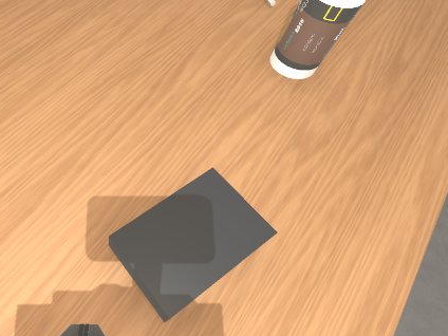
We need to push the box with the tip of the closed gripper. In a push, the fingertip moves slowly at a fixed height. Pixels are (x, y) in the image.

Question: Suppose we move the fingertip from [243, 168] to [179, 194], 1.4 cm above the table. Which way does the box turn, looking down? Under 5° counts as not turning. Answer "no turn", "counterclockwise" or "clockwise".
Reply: counterclockwise
